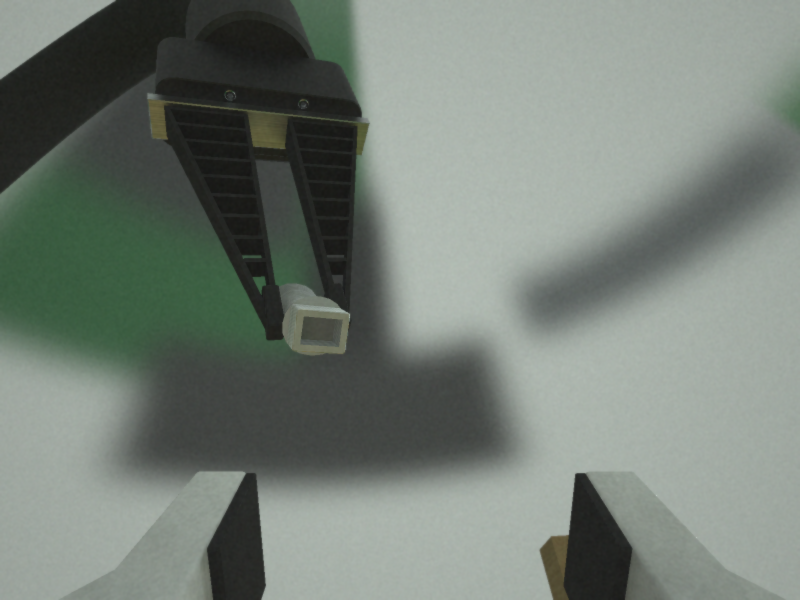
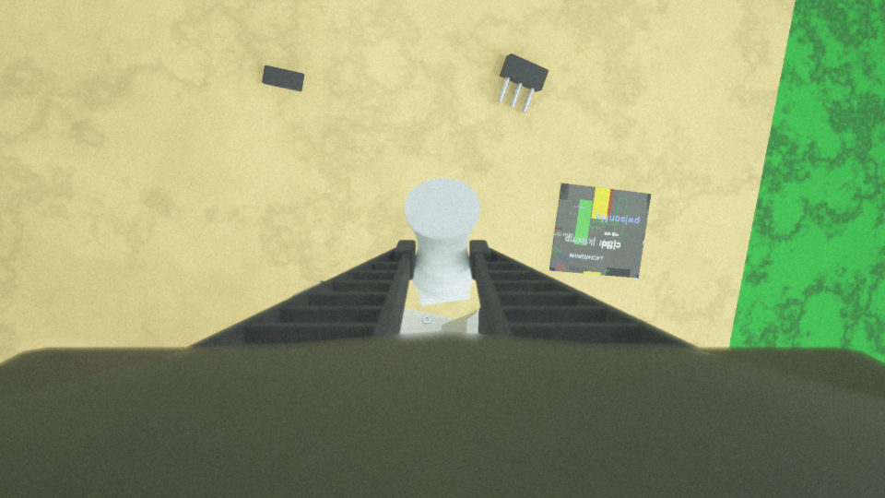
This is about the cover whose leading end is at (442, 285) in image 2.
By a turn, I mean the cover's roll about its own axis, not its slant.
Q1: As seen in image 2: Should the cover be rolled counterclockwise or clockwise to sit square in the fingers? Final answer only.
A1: clockwise
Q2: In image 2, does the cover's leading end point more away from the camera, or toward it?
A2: away
